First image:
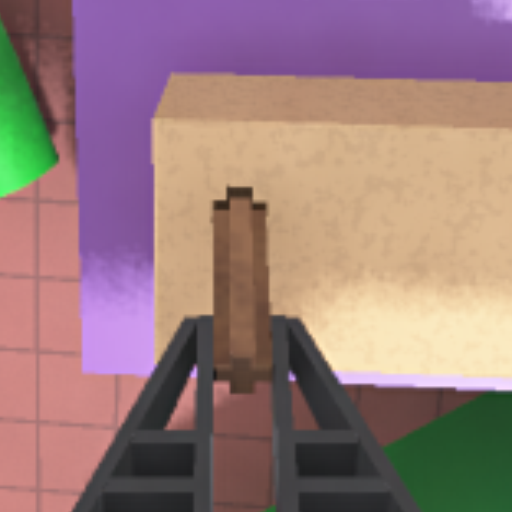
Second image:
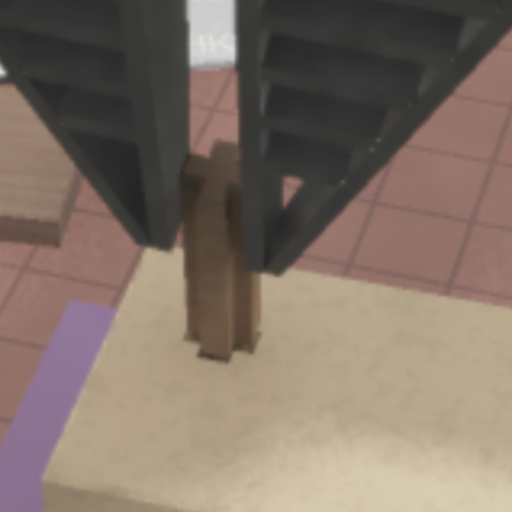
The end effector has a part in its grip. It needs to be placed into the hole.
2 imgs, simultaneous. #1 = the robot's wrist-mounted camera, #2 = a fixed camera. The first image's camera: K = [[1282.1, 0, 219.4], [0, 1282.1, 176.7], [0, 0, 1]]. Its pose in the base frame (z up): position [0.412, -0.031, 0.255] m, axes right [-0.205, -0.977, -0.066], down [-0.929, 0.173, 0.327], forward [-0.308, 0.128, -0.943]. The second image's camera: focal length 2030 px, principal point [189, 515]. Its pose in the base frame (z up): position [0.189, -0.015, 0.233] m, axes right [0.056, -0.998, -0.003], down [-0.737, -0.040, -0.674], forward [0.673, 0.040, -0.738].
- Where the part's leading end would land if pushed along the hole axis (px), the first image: [240, 213]
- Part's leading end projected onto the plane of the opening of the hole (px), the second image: [223, 336]
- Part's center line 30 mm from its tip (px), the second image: [220, 174]
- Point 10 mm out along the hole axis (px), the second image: [222, 265]
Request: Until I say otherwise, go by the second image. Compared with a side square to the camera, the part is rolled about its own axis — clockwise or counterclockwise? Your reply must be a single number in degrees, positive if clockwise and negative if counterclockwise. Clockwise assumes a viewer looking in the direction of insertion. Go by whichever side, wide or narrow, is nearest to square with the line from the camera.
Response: 16
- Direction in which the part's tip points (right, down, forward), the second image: [0.03, 0.40, 0.92]
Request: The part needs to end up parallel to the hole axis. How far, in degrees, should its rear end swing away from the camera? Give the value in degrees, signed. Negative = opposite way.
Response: 19
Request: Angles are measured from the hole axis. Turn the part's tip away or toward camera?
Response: toward
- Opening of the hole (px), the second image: [222, 336]
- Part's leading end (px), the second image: [223, 328]
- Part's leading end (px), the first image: [239, 216]
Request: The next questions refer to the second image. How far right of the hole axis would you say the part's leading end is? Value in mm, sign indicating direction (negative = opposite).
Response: 0
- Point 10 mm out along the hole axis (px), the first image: [235, 238]
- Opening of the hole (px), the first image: [238, 212]
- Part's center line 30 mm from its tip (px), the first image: [242, 371]
